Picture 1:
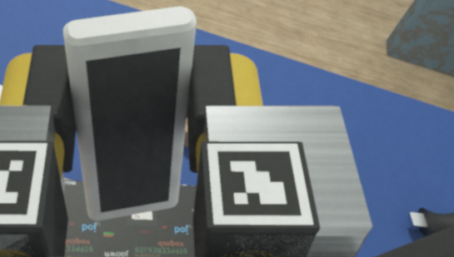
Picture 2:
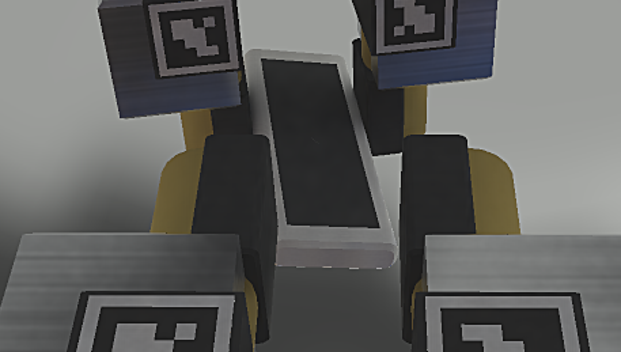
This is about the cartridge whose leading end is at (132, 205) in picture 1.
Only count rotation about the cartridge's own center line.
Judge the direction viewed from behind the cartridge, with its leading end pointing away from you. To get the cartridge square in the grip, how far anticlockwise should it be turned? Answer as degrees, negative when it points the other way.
-12

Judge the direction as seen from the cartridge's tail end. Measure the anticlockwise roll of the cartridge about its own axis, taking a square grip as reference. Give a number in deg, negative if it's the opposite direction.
12
